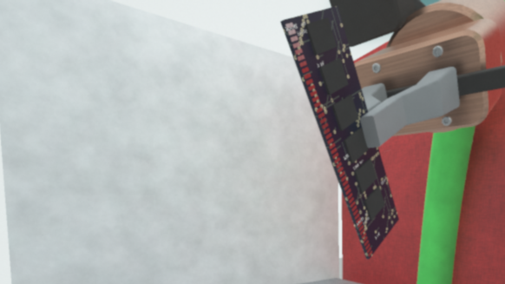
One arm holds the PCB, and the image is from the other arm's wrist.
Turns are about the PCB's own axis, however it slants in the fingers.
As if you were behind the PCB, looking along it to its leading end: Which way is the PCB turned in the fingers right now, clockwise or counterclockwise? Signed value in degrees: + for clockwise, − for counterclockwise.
3
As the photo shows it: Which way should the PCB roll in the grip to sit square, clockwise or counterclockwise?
Clockwise
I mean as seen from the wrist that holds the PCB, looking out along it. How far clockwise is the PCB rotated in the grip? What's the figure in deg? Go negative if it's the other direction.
3
